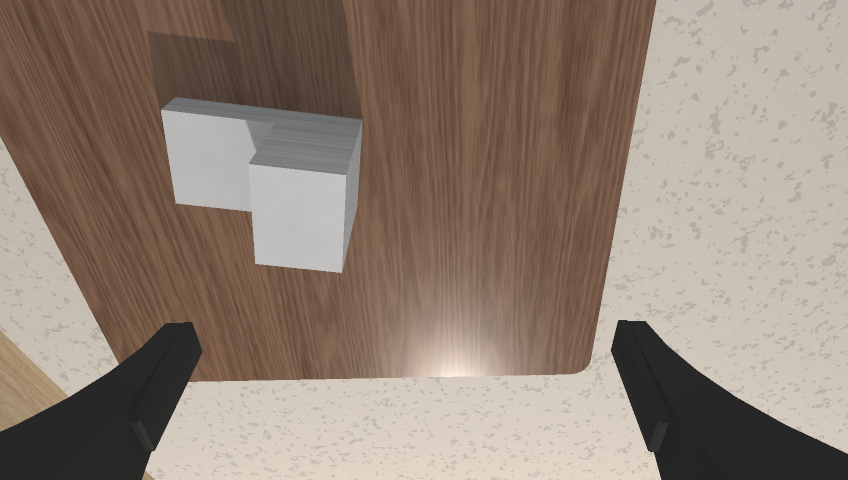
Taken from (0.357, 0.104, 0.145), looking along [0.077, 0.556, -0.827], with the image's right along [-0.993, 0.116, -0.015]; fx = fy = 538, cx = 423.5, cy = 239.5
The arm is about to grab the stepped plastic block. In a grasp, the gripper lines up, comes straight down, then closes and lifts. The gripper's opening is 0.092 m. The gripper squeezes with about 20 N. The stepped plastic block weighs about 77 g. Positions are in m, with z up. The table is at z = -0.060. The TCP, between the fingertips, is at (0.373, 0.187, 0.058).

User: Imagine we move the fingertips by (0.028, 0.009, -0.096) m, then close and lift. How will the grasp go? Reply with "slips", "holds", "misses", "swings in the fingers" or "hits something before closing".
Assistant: holds

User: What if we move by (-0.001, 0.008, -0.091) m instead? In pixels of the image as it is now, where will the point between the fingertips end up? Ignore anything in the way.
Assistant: (421, 175)

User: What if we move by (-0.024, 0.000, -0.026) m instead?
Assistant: (498, 256)

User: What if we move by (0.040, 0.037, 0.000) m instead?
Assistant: (275, 446)

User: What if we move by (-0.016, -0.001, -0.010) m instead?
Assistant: (473, 295)
